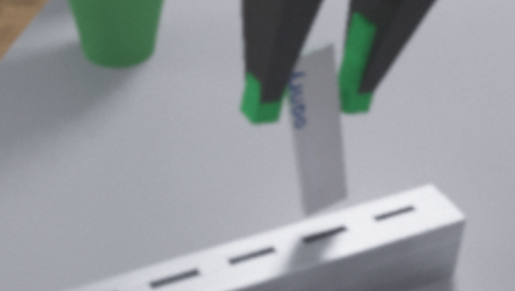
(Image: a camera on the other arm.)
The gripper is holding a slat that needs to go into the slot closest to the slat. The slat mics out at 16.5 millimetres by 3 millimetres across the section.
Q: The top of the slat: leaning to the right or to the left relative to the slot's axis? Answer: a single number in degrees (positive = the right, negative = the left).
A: -9
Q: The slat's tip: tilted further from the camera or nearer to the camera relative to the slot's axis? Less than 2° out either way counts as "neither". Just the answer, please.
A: further
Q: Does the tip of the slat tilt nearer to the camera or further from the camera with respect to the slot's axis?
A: further
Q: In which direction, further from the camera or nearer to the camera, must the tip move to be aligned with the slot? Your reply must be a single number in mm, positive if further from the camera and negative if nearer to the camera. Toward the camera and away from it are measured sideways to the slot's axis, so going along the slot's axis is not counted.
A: -6.4
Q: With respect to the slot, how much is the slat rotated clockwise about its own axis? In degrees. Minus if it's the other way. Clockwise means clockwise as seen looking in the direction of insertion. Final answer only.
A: -2
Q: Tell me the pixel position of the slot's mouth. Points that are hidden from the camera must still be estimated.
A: (325, 233)
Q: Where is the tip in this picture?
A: (325, 205)
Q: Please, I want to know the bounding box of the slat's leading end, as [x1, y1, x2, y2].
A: [301, 193, 348, 218]
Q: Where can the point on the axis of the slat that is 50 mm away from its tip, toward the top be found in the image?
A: (312, 89)
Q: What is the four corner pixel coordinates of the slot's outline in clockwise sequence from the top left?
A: (299, 236), (344, 223), (351, 230), (305, 244)
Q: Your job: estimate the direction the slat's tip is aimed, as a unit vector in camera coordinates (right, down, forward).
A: [0.18, 0.80, 0.57]
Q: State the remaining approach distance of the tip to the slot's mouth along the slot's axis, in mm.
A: 6.8 mm
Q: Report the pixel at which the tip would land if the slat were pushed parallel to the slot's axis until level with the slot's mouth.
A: (323, 220)
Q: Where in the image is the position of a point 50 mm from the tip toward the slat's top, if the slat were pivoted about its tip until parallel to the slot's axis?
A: (337, 81)
